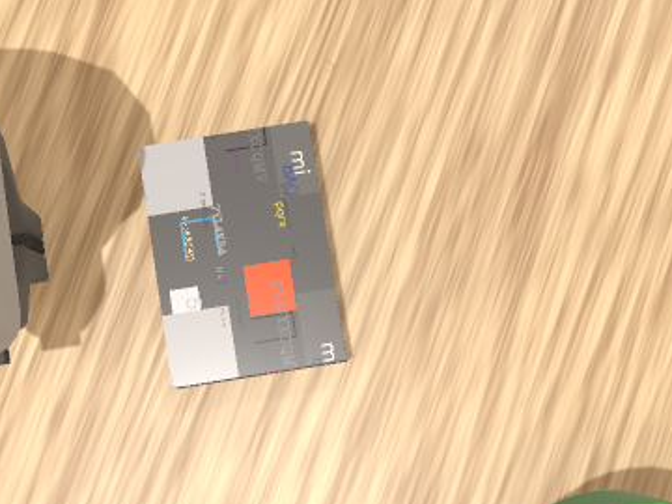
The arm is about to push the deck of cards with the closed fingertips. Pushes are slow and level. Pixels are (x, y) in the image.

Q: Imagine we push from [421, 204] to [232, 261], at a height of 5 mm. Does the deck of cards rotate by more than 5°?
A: No
